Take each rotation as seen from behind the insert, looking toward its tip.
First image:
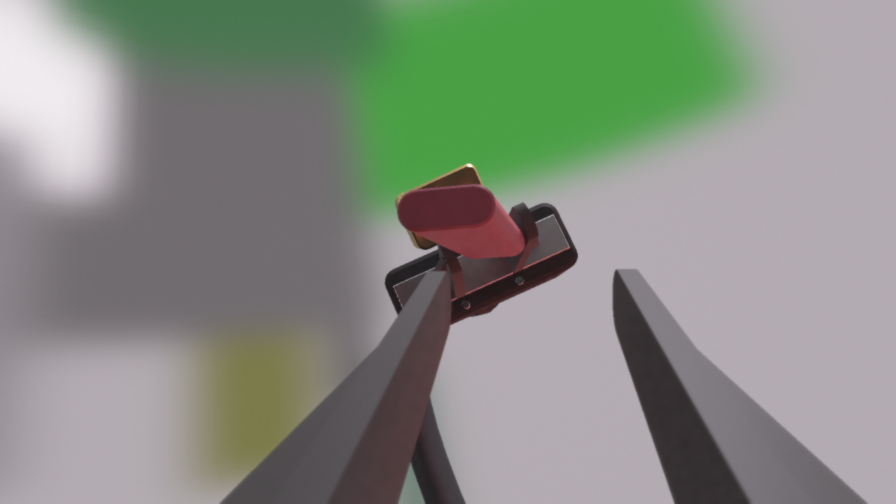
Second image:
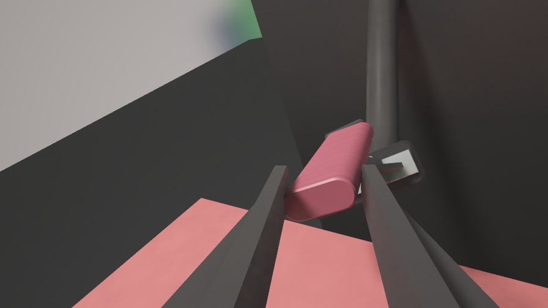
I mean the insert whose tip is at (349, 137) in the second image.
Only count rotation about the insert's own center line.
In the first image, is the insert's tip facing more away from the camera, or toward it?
toward
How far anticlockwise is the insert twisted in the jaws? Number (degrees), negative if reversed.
+22
